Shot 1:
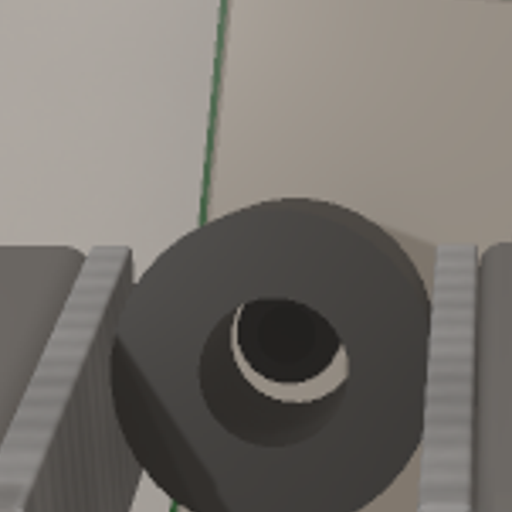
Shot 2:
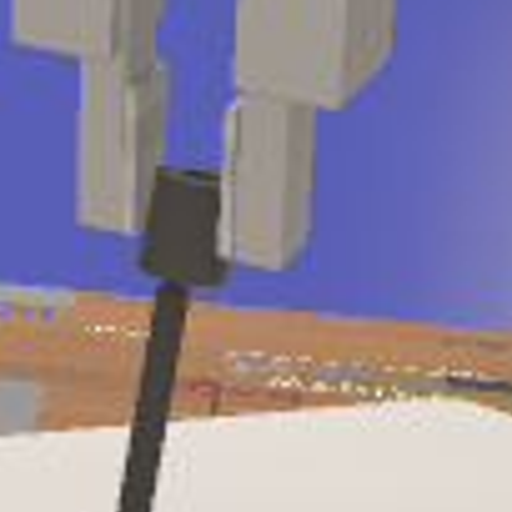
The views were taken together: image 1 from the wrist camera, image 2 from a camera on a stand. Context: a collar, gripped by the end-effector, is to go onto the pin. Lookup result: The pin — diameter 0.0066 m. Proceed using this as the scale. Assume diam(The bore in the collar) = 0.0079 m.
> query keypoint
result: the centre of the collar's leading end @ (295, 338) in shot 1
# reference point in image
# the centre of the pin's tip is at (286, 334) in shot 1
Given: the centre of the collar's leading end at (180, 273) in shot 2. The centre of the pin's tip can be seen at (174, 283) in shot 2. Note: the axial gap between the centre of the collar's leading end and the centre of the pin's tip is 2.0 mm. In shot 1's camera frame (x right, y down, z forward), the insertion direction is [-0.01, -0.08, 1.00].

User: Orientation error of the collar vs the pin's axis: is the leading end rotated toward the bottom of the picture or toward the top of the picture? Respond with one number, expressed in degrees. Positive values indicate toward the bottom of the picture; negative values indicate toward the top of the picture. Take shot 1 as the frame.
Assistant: +1

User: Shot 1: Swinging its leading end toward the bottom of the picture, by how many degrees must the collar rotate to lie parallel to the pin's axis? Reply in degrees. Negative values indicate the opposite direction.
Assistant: -1

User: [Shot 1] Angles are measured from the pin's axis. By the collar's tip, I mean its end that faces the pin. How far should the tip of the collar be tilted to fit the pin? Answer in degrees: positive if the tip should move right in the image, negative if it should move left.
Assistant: +2°

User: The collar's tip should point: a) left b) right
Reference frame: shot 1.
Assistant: b

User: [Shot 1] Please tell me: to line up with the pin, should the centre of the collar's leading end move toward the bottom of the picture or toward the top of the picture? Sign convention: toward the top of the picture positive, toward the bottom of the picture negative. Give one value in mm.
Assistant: 0.0
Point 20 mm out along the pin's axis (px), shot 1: (249, 378)
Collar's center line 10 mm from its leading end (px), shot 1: (285, 354)
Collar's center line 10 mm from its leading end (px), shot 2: (191, 223)
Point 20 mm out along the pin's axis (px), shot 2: (192, 180)
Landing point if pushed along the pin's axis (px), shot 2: (178, 283)
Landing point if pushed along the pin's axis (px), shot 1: (299, 334)
